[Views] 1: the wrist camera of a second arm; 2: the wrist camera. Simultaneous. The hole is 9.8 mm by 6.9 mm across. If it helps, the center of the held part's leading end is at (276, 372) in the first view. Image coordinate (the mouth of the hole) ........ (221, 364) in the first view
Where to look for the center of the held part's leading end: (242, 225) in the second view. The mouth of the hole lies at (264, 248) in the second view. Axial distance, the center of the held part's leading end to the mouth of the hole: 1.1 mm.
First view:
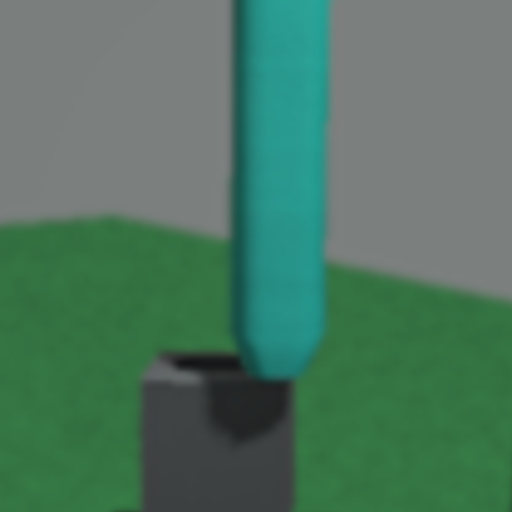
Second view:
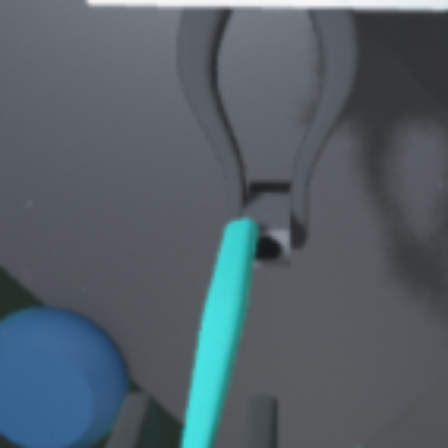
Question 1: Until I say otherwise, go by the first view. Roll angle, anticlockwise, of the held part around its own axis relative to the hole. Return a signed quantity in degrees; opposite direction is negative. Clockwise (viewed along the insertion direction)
+12

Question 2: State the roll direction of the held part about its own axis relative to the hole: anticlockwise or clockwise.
Anticlockwise

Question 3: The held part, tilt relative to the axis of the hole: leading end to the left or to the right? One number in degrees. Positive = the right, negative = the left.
0

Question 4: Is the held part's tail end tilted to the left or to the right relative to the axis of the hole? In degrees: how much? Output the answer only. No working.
0°

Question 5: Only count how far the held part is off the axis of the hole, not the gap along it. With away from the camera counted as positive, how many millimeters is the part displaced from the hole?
-7.5 mm

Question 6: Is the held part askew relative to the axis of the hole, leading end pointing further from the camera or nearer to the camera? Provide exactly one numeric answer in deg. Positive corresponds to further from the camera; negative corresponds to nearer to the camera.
0

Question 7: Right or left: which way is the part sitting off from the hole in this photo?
right
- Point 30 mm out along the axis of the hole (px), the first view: (223, 51)
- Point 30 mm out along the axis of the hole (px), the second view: (259, 291)
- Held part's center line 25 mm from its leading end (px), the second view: (236, 258)
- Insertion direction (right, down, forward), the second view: [0.01, -0.31, 0.95]
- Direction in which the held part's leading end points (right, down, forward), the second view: [0.01, -0.31, 0.95]
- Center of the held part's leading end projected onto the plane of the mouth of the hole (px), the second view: (243, 224)
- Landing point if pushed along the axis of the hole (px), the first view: (275, 384)

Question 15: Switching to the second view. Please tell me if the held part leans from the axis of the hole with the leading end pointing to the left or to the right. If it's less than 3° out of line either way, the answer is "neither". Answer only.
neither
